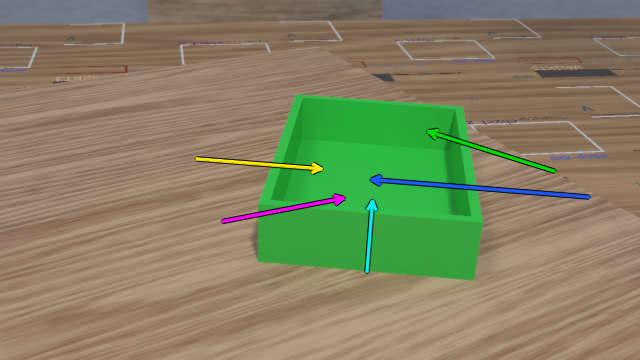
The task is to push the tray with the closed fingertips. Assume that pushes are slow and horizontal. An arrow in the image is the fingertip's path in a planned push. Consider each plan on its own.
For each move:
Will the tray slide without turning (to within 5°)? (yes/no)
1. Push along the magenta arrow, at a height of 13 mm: no
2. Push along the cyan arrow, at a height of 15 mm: yes
